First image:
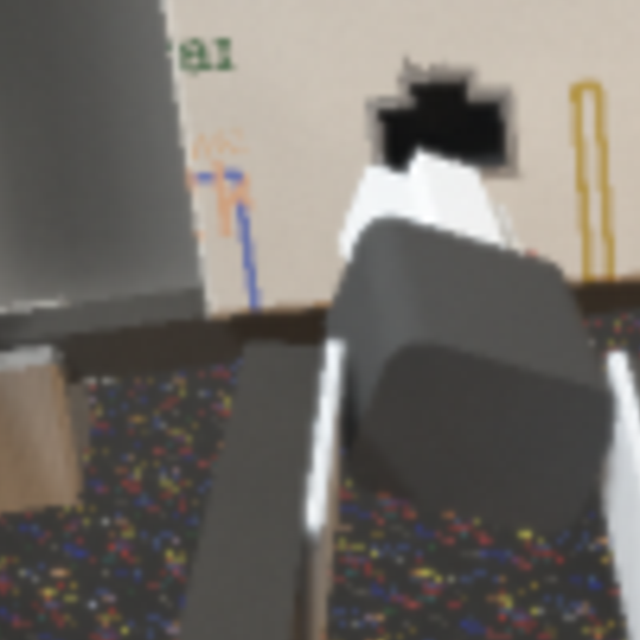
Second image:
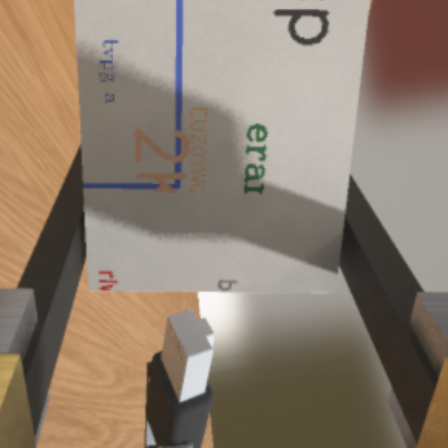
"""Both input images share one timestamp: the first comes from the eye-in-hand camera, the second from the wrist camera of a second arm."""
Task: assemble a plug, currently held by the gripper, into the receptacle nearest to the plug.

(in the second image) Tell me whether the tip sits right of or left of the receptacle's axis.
Right

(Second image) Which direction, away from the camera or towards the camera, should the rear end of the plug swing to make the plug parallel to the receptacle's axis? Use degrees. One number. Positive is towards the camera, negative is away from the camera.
6

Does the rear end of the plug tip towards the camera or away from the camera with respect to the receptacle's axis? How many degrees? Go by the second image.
6 degrees away

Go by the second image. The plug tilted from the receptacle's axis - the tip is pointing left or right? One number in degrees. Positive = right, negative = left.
7

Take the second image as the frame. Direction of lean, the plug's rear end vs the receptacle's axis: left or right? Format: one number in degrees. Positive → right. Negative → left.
-7

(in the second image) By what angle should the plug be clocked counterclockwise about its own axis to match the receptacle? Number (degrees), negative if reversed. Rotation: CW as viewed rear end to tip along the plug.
26

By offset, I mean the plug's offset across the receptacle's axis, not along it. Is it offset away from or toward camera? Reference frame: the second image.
Toward

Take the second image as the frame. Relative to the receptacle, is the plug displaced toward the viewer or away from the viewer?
Toward the viewer

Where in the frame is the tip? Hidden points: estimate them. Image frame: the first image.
(422, 220)

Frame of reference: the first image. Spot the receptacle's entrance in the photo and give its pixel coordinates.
(443, 138)

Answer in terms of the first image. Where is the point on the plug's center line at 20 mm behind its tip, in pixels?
(454, 333)

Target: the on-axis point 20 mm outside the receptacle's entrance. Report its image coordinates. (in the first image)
(444, 197)

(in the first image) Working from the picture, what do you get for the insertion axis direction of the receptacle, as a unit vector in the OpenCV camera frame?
[-0.01, -0.32, 0.95]

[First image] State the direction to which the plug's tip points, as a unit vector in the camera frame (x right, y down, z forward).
[-0.13, -0.41, 0.90]

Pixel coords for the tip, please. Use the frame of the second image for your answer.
(190, 331)

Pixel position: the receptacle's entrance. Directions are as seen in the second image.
(186, 213)

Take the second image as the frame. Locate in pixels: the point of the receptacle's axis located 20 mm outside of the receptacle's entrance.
(185, 289)

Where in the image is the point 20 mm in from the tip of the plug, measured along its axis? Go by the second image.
(179, 388)

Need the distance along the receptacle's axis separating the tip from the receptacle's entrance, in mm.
30.3

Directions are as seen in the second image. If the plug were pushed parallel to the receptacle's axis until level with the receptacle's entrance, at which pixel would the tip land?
(192, 217)

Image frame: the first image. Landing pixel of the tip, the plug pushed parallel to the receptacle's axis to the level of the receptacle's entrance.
(423, 126)

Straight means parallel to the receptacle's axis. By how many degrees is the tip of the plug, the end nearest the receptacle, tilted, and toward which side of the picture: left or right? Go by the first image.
7° to the left
